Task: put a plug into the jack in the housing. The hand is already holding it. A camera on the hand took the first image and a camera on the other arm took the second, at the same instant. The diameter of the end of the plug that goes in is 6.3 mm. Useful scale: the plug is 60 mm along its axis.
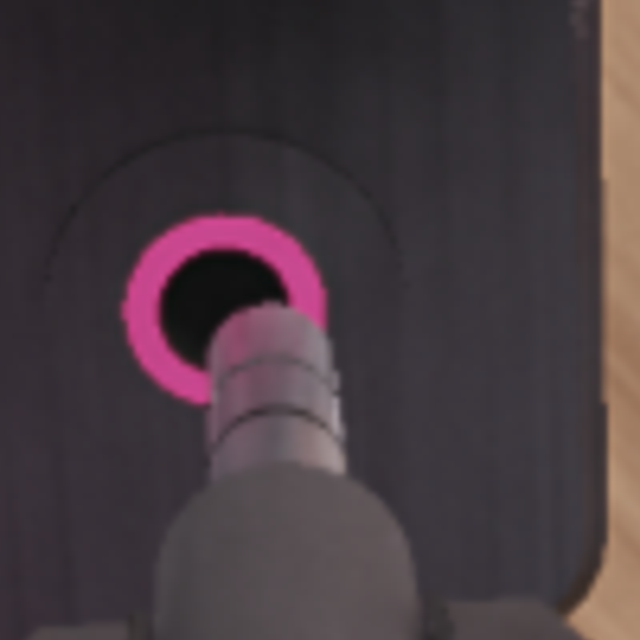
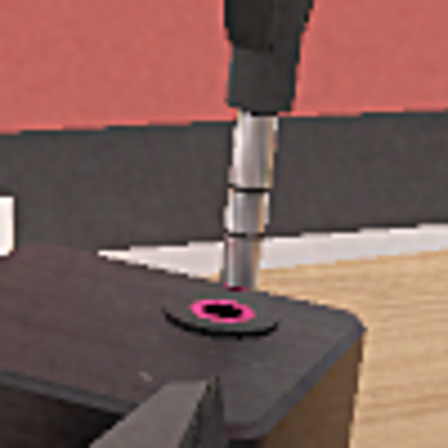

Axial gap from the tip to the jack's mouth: 3.9 mm
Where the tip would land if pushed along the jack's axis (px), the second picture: (235,309)

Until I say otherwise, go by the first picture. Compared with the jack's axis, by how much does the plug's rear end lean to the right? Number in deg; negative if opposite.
0

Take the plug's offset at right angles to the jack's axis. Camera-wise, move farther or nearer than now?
Nearer

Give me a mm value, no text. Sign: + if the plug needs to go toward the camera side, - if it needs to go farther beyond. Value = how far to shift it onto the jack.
1.4
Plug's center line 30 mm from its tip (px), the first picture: (284,581)
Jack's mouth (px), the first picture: (224,311)
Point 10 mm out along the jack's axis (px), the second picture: (229,252)
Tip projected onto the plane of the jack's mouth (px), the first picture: (268,335)
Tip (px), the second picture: (238,287)
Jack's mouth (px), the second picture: (222,310)
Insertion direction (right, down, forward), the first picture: [0.04, -0.36, 0.93]
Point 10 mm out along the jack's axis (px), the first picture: (226,372)
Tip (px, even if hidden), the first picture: (269,358)
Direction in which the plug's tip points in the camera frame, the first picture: [0.04, -0.36, 0.93]
